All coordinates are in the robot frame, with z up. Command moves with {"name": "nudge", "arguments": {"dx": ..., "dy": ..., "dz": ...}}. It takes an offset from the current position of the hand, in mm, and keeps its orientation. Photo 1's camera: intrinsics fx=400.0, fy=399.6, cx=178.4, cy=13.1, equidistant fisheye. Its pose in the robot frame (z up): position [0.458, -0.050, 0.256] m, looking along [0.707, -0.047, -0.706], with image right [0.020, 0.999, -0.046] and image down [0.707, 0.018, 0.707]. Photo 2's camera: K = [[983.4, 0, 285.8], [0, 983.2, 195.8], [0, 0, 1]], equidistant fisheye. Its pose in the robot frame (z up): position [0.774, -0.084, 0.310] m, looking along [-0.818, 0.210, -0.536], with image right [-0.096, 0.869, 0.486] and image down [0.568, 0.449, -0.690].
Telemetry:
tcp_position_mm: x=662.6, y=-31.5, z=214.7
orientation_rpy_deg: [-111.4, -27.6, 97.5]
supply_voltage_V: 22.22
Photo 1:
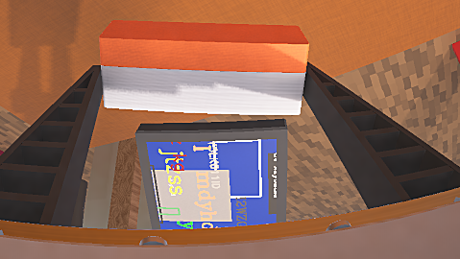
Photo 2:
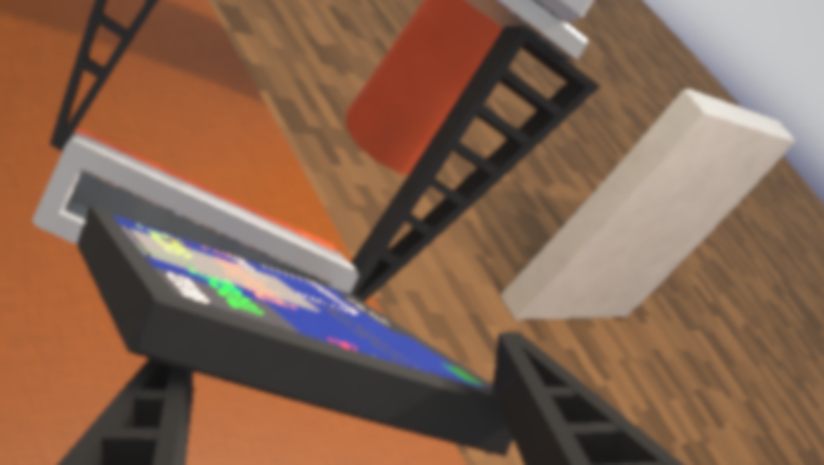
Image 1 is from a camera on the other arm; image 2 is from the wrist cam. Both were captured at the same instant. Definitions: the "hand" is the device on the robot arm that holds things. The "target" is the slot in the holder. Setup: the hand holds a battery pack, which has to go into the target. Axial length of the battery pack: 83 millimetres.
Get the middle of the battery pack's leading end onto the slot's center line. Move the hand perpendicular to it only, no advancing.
{"name": "nudge", "arguments": {"dx": 0.0, "dy": -3.8, "dz": 0.1}}
